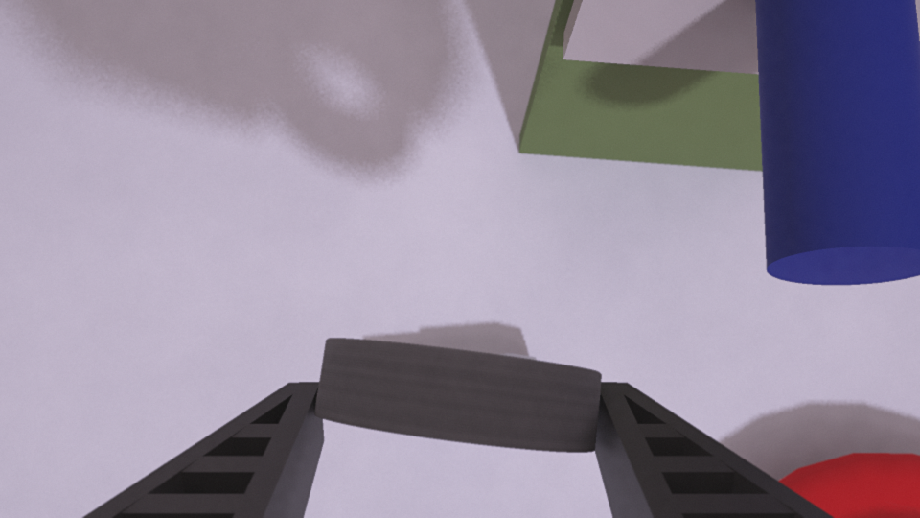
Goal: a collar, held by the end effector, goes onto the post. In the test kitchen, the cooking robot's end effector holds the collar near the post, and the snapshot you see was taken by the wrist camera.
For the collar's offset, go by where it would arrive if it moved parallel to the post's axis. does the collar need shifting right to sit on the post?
yes
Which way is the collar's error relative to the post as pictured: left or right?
Left
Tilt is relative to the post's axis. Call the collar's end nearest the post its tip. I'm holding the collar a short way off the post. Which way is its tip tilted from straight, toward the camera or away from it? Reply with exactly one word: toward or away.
toward
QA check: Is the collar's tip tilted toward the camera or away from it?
The tip is tilted 4.0° toward the camera.
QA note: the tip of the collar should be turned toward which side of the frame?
Left
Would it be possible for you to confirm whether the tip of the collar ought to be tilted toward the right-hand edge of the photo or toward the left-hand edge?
It ought to be tilted toward the left-hand edge.
